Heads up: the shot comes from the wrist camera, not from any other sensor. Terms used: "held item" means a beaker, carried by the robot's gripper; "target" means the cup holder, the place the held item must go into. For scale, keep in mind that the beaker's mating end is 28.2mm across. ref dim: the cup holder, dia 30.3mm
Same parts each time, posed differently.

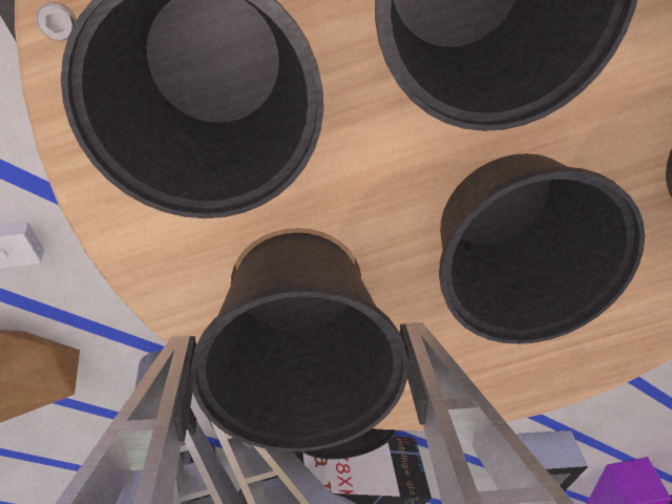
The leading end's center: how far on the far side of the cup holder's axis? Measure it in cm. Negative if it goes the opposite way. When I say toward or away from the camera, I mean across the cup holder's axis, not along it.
0.00
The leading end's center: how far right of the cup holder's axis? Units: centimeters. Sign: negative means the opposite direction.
0.00
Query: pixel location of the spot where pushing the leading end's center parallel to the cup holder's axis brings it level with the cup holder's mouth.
x=296, y=284

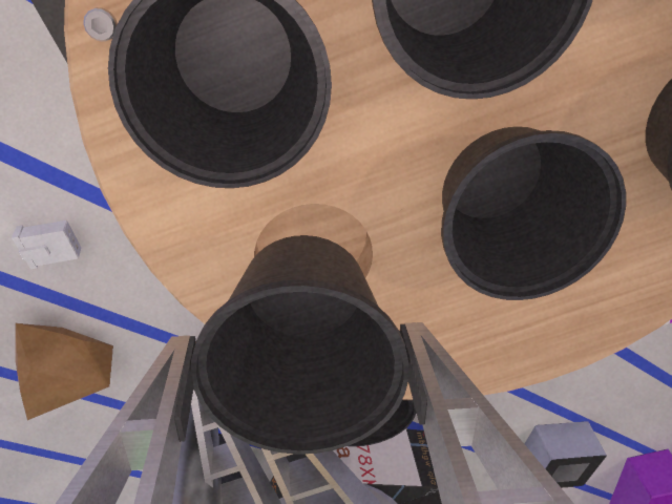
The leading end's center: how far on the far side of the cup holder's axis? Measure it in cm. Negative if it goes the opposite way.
-0.03
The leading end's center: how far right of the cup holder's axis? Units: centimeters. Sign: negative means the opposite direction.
-0.29
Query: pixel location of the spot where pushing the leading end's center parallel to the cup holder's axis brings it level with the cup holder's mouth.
x=302, y=257

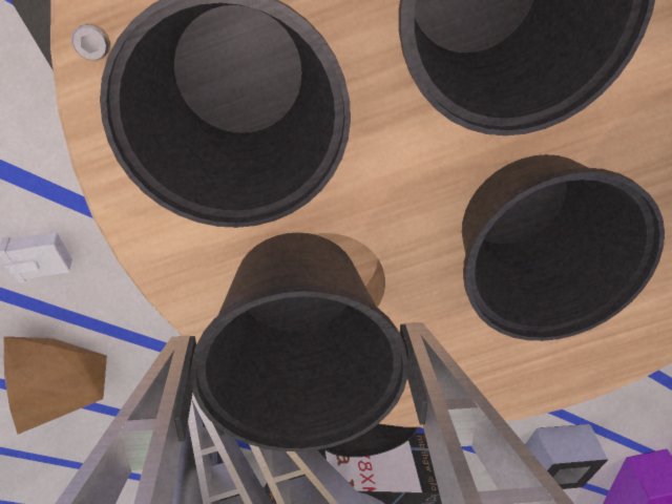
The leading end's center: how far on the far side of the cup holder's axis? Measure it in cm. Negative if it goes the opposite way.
-0.30
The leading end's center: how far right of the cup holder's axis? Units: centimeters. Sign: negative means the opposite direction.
-0.60
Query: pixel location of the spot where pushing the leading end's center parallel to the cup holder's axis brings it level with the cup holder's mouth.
x=296, y=279

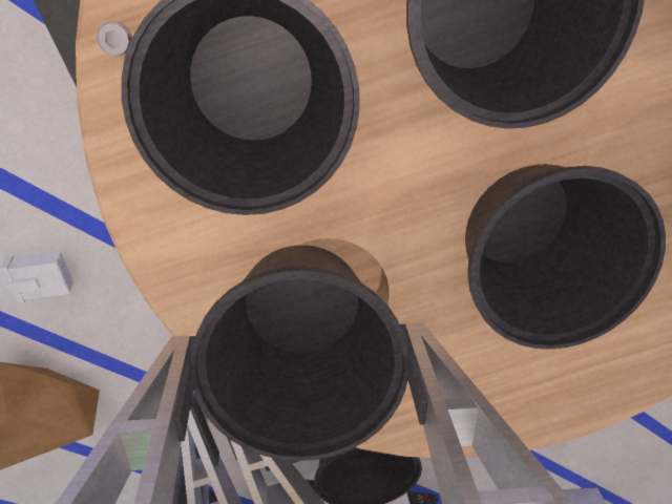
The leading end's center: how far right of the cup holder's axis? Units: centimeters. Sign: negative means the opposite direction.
-0.57
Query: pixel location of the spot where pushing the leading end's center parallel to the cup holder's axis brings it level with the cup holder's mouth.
x=301, y=299

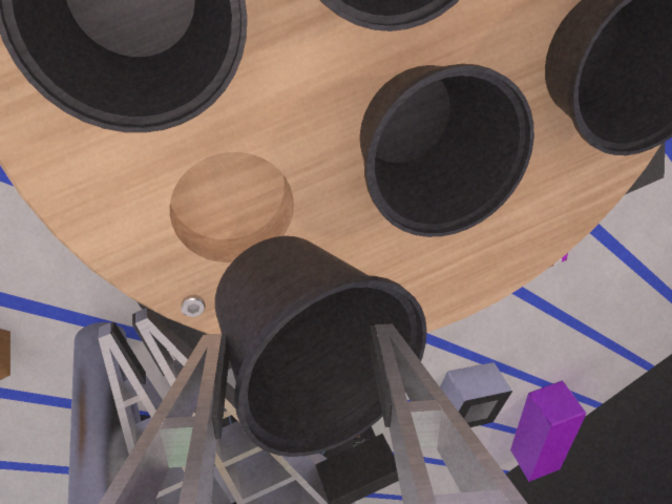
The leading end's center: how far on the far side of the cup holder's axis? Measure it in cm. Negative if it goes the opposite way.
+1.18
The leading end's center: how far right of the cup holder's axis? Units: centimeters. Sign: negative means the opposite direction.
+0.37
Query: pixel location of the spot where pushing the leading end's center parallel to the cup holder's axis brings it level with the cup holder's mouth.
x=259, y=245

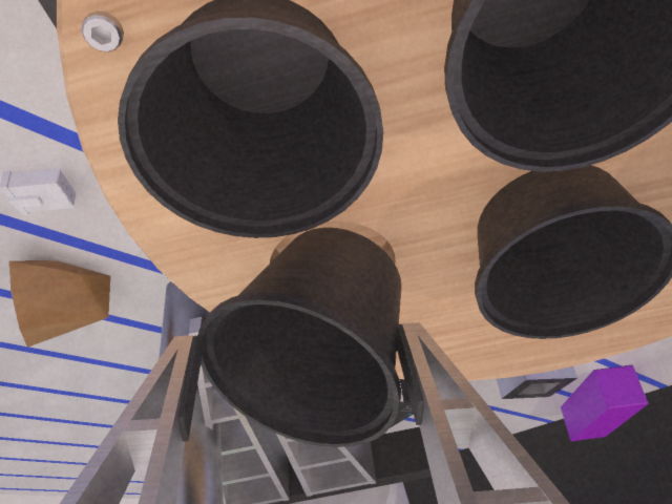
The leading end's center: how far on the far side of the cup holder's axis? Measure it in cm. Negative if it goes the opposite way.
-0.31
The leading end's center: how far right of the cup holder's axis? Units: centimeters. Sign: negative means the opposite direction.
+0.18
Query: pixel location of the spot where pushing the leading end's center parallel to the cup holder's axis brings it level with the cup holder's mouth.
x=339, y=257

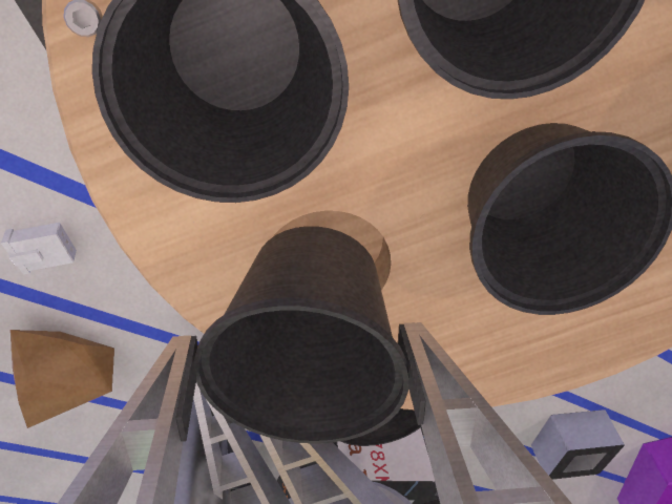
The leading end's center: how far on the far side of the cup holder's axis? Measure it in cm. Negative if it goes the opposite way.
-0.02
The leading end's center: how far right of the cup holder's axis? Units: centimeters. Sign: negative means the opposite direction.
-0.28
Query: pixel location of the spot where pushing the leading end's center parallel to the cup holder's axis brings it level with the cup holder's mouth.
x=314, y=268

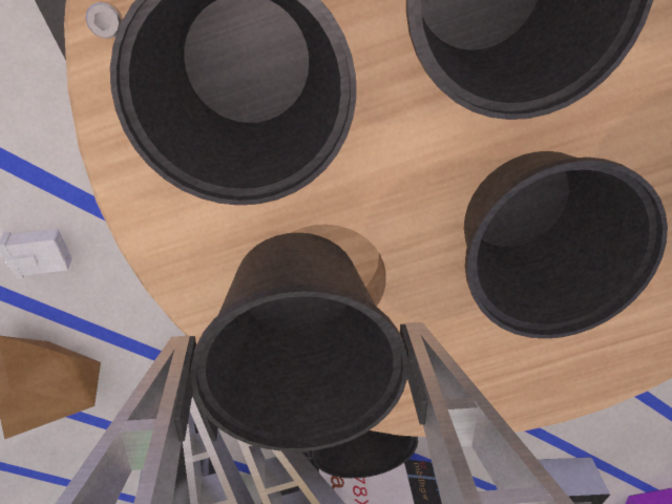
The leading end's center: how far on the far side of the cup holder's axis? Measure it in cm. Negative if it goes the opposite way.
-0.09
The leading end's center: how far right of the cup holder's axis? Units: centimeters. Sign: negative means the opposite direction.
-0.61
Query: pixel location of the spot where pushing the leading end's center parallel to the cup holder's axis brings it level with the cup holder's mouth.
x=296, y=280
